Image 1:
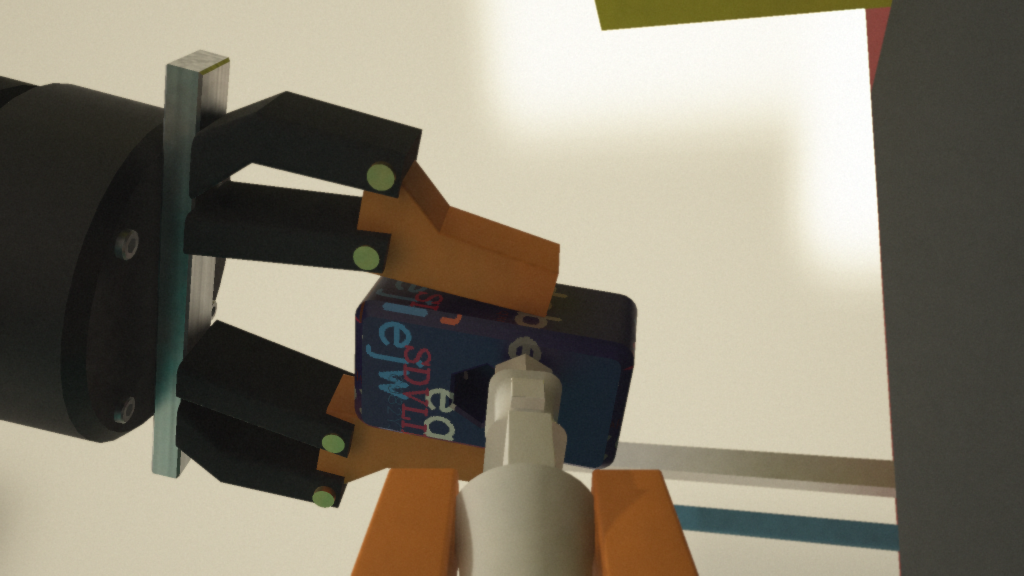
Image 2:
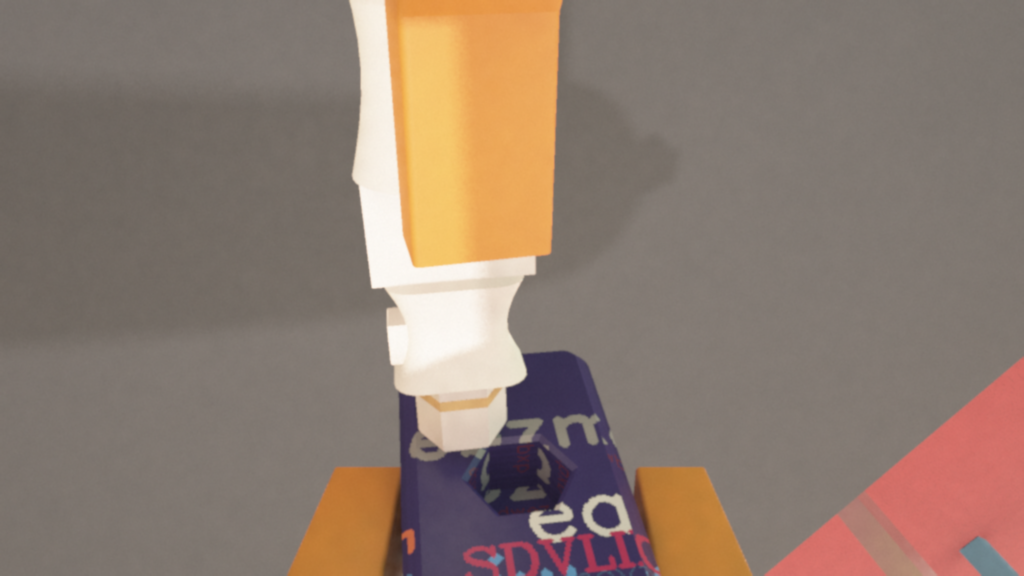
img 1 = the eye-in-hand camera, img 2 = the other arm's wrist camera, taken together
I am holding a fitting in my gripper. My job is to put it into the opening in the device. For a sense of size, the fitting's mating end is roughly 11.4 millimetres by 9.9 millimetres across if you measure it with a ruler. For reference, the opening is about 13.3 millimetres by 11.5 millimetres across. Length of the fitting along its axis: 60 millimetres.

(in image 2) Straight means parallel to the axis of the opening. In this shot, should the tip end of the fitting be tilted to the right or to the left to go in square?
It should be tilted to the left.
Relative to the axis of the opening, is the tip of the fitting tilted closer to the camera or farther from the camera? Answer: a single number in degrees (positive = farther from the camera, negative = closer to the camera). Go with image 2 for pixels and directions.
-10
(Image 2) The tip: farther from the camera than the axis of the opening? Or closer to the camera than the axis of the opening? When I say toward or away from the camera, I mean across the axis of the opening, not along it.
Farther
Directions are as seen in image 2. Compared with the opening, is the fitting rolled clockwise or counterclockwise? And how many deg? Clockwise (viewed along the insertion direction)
1° counterclockwise
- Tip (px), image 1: (522, 379)
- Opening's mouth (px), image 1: (483, 396)
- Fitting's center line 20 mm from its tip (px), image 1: (523, 453)
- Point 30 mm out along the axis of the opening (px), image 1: (442, 511)
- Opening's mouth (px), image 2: (520, 472)
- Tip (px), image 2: (463, 428)
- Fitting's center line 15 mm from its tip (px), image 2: (456, 325)
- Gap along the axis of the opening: 2 mm
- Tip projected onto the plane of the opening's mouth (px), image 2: (463, 438)
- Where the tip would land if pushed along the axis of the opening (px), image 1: (524, 373)
